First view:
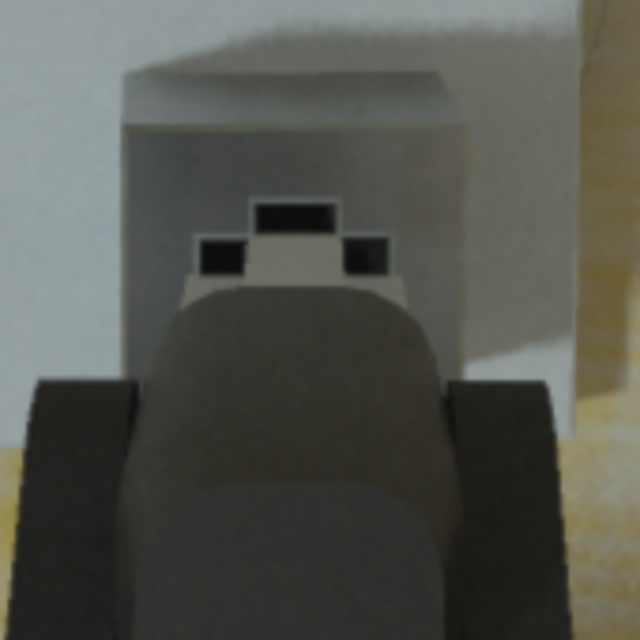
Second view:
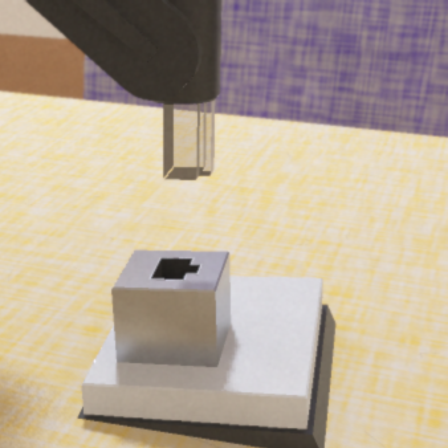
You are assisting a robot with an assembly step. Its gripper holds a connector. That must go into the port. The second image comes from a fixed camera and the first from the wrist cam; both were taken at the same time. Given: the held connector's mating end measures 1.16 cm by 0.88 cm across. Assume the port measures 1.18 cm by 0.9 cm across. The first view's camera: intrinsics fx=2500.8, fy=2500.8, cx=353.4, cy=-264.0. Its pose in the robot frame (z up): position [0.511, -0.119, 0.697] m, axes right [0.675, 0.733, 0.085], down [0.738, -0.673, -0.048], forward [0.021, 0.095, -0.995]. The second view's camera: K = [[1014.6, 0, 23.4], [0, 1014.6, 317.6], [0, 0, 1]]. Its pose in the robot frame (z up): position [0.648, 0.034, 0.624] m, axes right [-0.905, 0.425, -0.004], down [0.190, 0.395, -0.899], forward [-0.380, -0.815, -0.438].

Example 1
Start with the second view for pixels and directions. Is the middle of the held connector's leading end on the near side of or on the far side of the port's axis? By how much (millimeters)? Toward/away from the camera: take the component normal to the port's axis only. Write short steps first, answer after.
The second view: tip at [184, 173], port at [172, 268]
The first view: tip at [294, 335], port at [294, 291]
Let g be the gap along the axis, d the offset away from the second view's camera, and s the offset to the right in the second view
s ≈ 3.4 mm
In the second view it looks 19.0 mm out along the axis: 0.93 g + 0.37 d = 19.0
In the first view it looks -0.5 mm across the axis (right is positive): -1.0 d + 0.04 s = -0.5
Solving: g = 20.2 mm, d = 0.6 mm
Final answer: 0.6 mm to the far side
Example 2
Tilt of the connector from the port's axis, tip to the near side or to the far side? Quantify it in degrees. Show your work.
If it were straight, the connector would be seen about 73° from end-on
It's seen about 77° from end-on
Its tail end leans 77 - 73 = 4° to the far side, so its tip points to the near side
Final answer: 4° to the near side
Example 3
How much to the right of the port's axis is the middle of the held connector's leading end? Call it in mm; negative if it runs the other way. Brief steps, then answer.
Tip at [184, 173], port at [172, 268]
Gap along the axis ≈ 20.2 mm
Pushed straight in, it lands at [188, 266]
Its miss has a component of 16.5 px right
Scale that way ≈ 4.84 px/mm
Offset = 16.5 / 4.84 = 3.4 mm
Final answer: 3.4
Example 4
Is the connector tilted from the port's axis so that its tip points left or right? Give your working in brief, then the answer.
Tip at [184, 173]
30 mm back along its center line: [185, 18]
If it were straight, that would be at [179, 20]
The difference has a component of 6.4 px right
At about 5.35 px/mm, that's 6.4 / 5.35 = 1.2 mm
Its tail end leans asin(1.2 / 30) = 2° that way, so its tip points left
Final answer: left
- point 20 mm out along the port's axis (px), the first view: [316, 392]
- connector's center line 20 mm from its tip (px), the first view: [292, 450]
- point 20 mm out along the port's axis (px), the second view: [167, 176]
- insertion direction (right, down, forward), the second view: [0.10, 0.91, 0.41]
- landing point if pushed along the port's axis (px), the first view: [274, 240]
